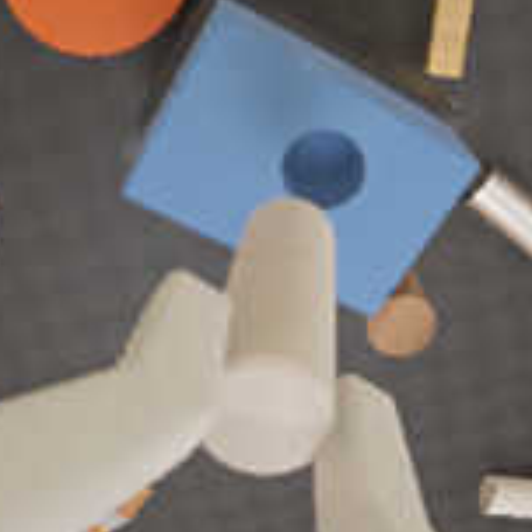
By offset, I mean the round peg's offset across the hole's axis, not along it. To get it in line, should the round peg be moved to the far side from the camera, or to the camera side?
To the camera side, 3 mm.
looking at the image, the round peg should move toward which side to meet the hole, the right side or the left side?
the right side
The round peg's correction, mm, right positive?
10 mm
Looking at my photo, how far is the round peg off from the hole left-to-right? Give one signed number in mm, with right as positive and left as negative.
-10 mm
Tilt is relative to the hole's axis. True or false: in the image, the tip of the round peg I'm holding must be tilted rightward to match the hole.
False
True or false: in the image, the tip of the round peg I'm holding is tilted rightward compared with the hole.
True
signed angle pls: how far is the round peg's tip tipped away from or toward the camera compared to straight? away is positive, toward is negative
+5.3°
